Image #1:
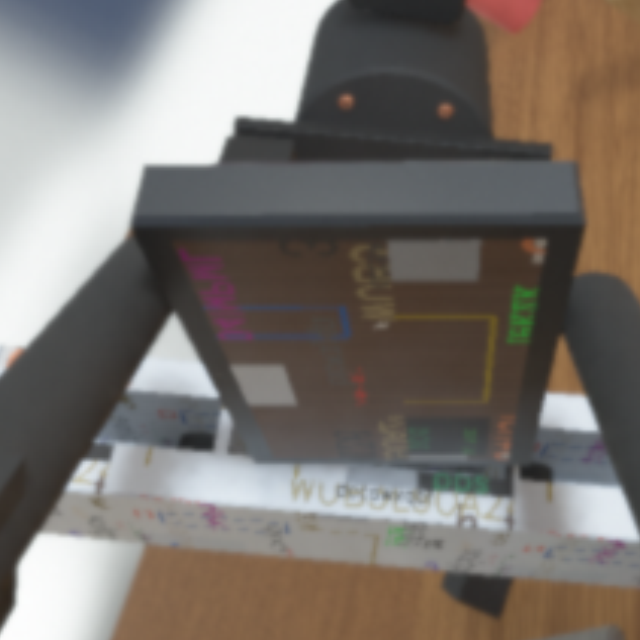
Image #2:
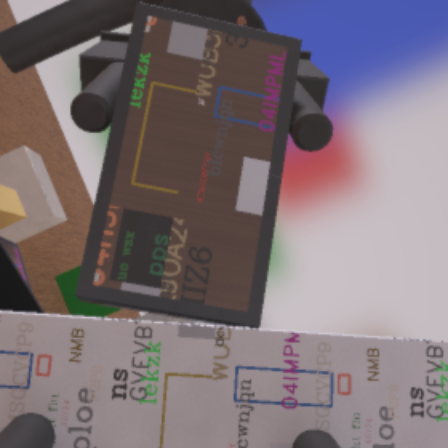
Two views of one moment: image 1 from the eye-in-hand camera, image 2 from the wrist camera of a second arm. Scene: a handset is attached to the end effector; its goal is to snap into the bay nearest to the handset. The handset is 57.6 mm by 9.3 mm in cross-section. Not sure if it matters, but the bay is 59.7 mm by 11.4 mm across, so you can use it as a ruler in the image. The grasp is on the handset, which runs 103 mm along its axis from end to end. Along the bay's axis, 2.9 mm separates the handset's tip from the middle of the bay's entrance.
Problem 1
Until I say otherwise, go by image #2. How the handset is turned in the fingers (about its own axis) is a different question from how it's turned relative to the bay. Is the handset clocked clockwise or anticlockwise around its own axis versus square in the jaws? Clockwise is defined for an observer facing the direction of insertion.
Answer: Anticlockwise
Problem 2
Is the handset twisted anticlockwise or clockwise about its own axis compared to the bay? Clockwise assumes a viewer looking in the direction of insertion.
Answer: Anticlockwise
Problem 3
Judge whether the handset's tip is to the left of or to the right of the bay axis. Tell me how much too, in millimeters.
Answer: 5 mm left
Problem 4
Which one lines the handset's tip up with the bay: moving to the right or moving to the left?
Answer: Right
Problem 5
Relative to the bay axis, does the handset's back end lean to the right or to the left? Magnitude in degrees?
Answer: 6 degrees right
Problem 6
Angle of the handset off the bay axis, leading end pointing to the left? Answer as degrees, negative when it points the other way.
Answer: 6
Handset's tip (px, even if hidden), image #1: [392, 442]
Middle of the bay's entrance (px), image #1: [369, 438]
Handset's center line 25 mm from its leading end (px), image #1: [386, 401]
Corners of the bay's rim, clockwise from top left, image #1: [236, 399], [505, 423], [506, 479], [226, 454]
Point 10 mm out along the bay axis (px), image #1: [370, 423]
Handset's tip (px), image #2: [168, 315]
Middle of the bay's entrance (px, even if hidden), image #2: [183, 325]
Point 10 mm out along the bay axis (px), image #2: [185, 294]
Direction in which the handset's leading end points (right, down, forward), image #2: [-0.16, 0.97, -0.15]
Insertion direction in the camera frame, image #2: [-0.06, 0.99, -0.14]
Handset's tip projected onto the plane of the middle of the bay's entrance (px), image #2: [167, 324]
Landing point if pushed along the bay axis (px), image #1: [391, 446]
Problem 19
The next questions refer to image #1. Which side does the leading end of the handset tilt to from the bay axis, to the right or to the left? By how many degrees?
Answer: 6 degrees right
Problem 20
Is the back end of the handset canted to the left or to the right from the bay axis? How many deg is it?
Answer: 6 degrees left
